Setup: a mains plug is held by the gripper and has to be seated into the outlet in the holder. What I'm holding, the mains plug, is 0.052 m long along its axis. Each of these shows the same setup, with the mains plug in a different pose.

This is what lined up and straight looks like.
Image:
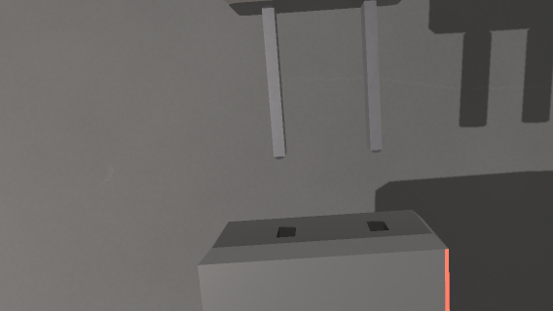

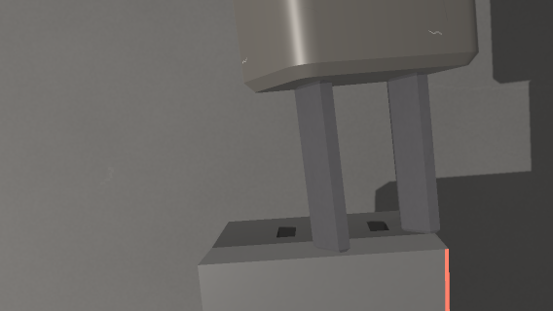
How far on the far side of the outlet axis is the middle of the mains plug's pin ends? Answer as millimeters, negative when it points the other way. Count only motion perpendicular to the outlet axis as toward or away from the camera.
-12
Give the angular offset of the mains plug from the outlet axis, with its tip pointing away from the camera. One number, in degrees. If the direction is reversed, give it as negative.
-4
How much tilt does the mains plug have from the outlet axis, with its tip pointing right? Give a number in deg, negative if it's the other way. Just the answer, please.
3

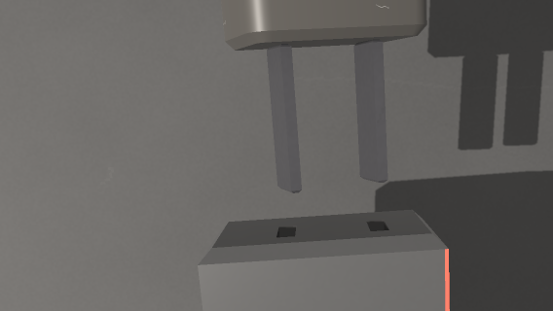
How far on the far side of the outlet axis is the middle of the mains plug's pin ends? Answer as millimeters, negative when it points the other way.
2
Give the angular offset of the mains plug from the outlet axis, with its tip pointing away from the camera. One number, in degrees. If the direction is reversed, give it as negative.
0
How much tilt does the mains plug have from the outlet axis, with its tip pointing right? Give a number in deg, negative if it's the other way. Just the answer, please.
0

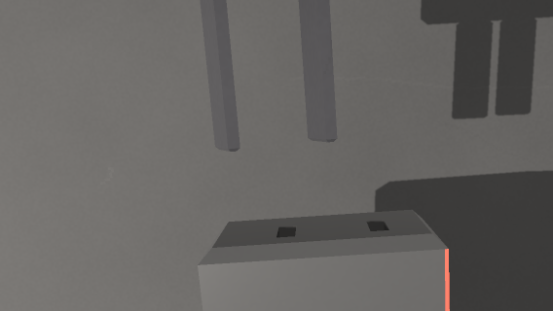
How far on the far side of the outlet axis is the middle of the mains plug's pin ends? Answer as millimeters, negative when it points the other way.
-6
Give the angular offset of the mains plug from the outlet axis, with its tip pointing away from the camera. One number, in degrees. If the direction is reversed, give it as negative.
0
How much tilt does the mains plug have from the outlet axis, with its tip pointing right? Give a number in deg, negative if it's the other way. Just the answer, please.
0

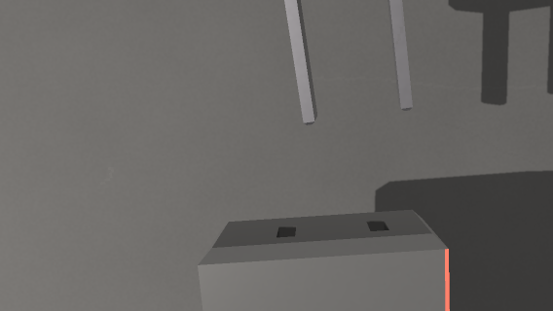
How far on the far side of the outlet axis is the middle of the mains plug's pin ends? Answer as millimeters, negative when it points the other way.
0
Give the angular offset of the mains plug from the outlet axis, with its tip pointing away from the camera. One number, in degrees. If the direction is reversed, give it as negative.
5
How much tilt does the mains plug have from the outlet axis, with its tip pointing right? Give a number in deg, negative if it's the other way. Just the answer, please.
5

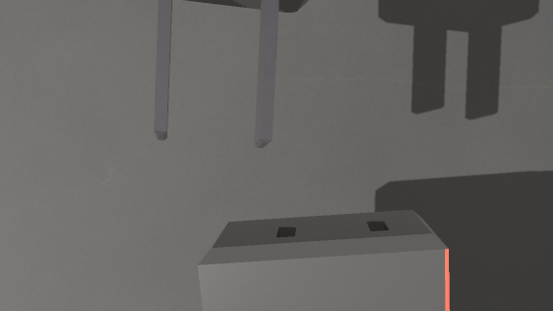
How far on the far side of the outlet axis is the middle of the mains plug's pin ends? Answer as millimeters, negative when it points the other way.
-6
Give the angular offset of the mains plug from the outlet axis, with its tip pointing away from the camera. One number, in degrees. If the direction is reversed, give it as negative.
-11
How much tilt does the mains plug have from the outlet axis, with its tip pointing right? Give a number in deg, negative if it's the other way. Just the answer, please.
-8
